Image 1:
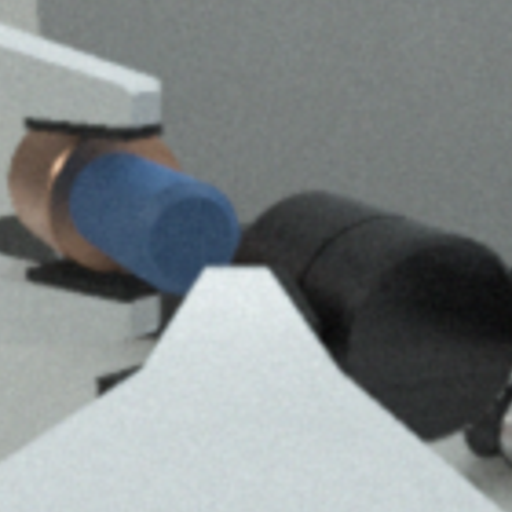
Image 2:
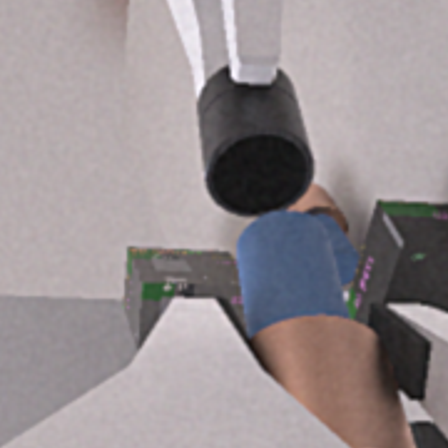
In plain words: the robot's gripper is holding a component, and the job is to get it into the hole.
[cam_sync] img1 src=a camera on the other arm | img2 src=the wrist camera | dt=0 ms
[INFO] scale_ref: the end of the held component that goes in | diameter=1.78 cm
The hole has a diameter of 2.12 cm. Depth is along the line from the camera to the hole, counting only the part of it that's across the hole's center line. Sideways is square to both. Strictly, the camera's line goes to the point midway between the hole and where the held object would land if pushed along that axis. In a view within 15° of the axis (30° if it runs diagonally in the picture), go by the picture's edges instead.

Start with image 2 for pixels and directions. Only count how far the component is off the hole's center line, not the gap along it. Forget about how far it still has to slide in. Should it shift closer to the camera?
No
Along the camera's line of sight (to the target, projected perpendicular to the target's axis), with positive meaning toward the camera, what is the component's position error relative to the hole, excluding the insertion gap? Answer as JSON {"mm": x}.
{"mm": 5}
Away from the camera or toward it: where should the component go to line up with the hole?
Away from it
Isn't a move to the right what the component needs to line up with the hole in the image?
No
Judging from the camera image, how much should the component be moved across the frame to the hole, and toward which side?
2 mm toward the left
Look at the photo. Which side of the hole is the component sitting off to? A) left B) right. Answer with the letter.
B
